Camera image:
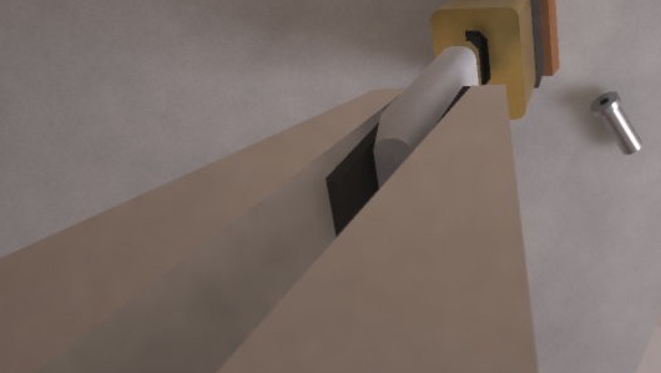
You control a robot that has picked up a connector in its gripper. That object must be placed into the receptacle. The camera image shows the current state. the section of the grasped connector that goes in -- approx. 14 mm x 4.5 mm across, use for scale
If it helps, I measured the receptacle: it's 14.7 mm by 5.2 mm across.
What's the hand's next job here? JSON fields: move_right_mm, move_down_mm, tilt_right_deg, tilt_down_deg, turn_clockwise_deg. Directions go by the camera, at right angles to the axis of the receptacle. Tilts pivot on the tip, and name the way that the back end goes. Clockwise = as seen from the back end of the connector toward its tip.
{"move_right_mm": 0.0, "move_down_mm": 0.0, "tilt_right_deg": 0, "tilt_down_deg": 0, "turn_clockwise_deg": 0}

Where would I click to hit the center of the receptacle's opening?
(478, 59)

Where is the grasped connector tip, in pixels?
(470, 70)

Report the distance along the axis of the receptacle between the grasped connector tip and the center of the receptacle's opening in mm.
8 mm

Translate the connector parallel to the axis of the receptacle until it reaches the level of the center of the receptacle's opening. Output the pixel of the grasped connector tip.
(478, 59)

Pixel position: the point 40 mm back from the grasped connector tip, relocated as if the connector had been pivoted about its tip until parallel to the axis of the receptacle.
(412, 151)

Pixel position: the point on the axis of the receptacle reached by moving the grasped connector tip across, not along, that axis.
(470, 70)

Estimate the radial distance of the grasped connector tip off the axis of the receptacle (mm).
0 mm
